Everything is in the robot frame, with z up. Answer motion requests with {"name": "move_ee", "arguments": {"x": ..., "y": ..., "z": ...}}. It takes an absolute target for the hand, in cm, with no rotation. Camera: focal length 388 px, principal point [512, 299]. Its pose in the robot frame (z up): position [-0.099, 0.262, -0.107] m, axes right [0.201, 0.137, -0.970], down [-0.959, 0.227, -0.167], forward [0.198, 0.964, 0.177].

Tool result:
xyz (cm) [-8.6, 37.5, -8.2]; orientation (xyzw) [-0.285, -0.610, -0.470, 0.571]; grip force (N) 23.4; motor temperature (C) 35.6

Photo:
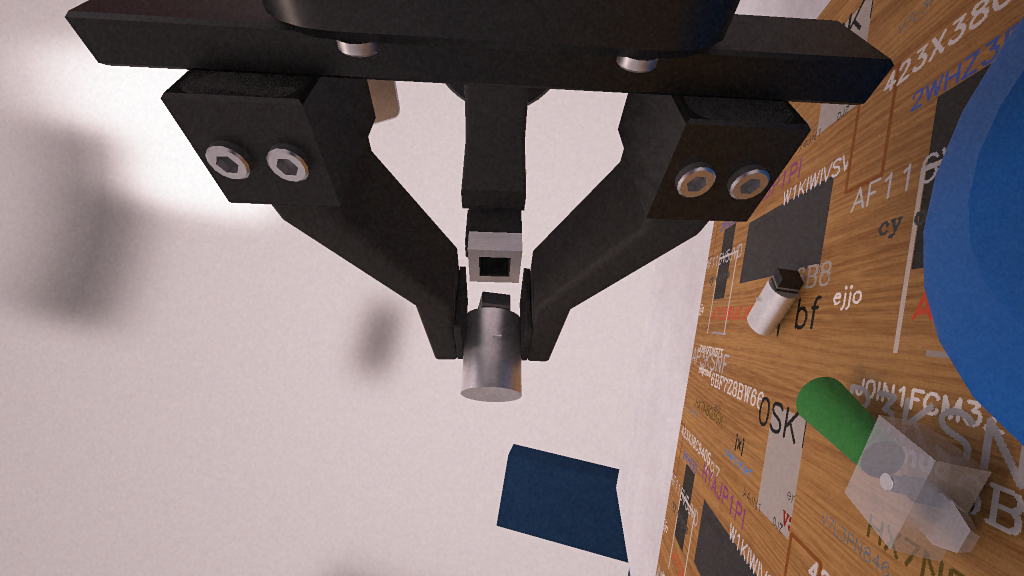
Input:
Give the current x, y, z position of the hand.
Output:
[-8.6, 37.5, -8.2]
